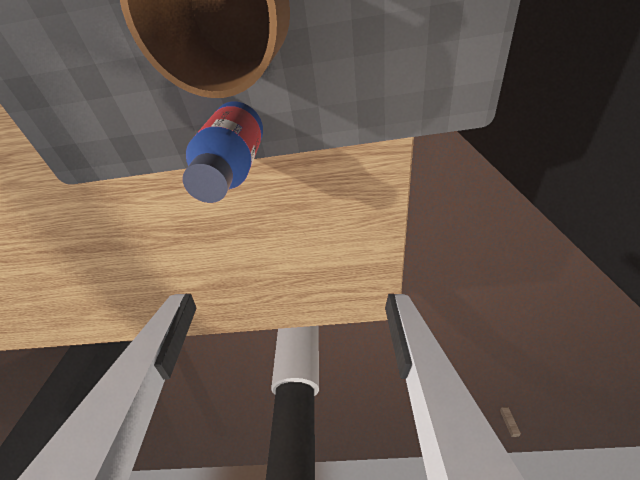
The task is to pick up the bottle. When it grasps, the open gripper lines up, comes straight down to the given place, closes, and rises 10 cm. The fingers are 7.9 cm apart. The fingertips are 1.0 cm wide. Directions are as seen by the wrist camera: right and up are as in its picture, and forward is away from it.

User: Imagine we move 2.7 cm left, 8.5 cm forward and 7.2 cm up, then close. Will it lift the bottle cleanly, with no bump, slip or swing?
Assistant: No

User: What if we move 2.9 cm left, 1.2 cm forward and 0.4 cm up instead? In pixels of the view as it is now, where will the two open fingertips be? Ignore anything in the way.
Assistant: (141, 285) and (316, 285)

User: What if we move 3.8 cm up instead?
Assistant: (194, 207) and (386, 208)

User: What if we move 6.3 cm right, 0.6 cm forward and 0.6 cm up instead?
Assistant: (346, 283) and (527, 283)

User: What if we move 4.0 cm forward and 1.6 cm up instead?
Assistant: (225, 256) and (370, 257)
